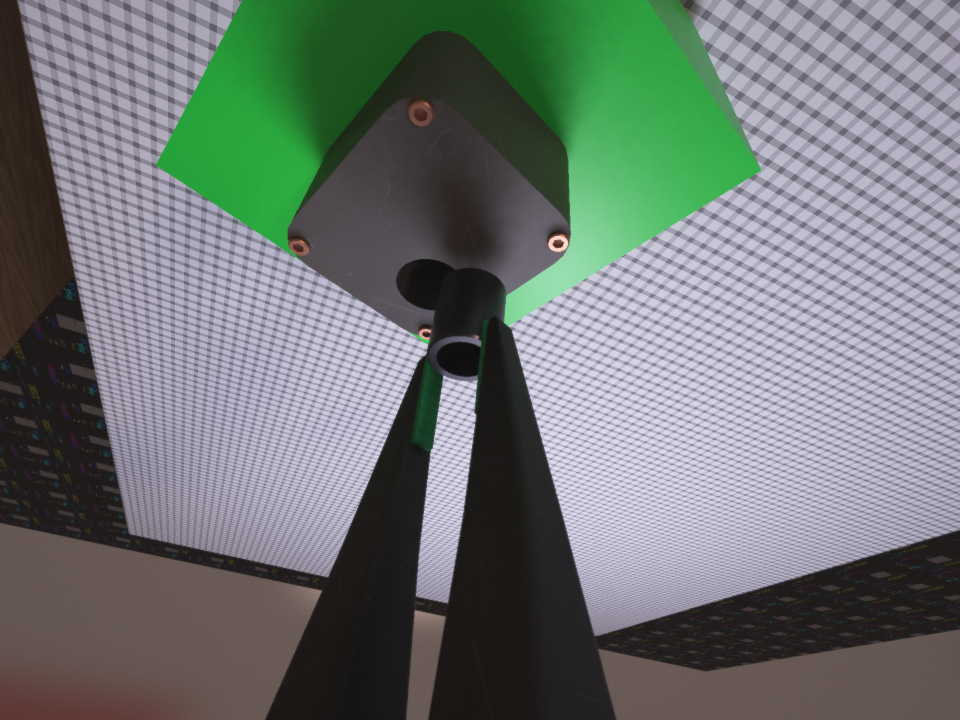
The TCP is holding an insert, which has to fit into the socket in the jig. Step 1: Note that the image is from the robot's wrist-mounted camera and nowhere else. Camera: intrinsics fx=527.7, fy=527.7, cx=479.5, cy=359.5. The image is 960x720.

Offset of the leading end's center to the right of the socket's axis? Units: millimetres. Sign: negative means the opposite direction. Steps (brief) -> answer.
Leading end at [472, 293], socket at [430, 286]
Gap along the axis ≈ 8.3 mm
Pushed straight in, it lands at [475, 273]
Its miss has a component of 42.1 px to the right
Scale that way ≈ 3.54 px/mm
Offset = 42.1 / 3.54 = 11.9 mm
Final answer: 11.9
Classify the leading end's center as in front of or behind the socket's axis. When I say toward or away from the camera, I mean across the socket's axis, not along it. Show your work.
Leading end at [472, 293], socket at [430, 286]
Gap along the axis ≈ 8.3 mm
Pushed straight in, it lands at [475, 273]
Its miss has a component of 21.2 px toward the viewer
Scale that way ≈ 2.62 px/mm
Offset = 21.2 / 2.62 = 8.1 mm
Final answer: in front
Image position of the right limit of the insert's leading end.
[505, 299]
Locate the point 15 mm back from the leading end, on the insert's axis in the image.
[467, 334]
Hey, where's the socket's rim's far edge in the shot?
[427, 309]
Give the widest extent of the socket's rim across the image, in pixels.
70
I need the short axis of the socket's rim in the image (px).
50
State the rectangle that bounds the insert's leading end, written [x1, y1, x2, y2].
[439, 267, 506, 317]
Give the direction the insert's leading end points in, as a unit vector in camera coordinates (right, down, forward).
[0.09, -0.77, 0.63]
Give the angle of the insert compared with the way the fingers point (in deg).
1
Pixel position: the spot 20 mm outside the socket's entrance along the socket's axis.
[419, 337]
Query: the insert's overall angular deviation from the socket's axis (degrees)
0
